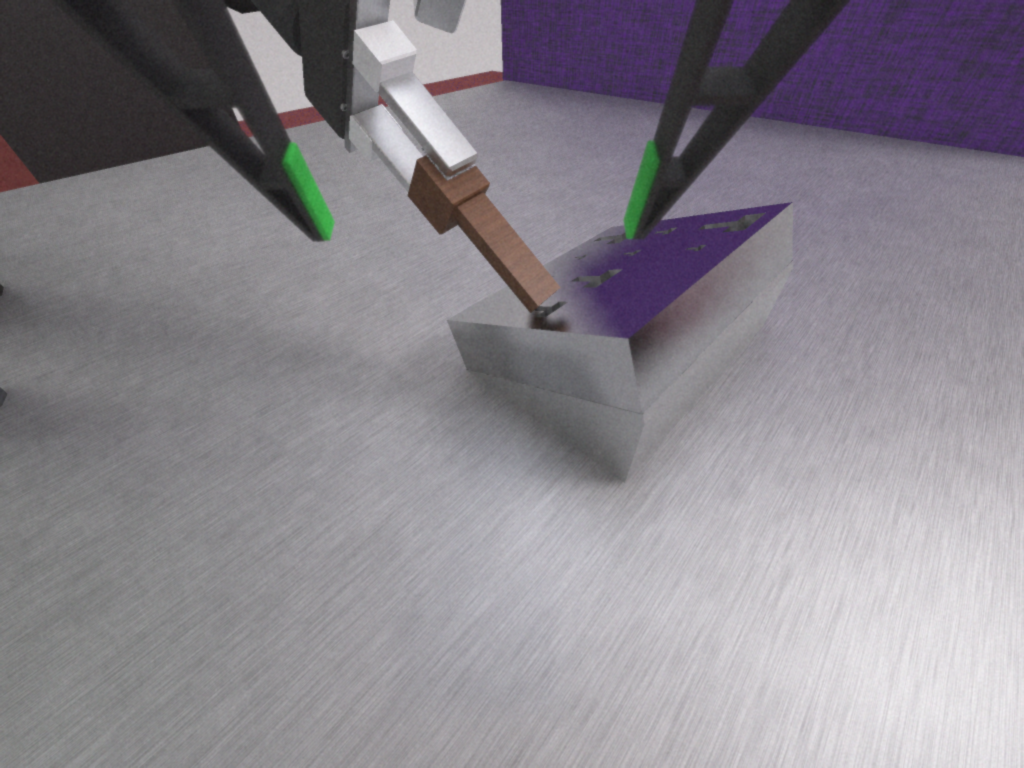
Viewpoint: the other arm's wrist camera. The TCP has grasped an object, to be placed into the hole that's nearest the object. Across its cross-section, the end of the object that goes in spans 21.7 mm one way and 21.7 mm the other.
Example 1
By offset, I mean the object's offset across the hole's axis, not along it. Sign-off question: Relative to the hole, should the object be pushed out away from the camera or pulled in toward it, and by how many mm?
Out away from the camera, 6 mm
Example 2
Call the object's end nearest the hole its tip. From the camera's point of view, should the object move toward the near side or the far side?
Toward the far side.
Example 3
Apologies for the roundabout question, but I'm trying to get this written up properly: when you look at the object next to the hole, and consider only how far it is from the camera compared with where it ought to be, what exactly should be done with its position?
Move it farther from the camera
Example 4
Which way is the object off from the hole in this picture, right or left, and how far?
Left, 1 mm
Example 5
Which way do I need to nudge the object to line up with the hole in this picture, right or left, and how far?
Right, 1 mm
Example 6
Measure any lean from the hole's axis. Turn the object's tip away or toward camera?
away
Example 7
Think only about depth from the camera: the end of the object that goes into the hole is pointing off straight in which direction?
Toward the camera
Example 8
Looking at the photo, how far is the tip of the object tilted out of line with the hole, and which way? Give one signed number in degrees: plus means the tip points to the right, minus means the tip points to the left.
23°
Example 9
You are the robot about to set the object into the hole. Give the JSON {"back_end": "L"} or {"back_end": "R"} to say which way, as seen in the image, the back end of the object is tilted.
{"back_end": "L"}
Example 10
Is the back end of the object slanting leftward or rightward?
It slants leftward.
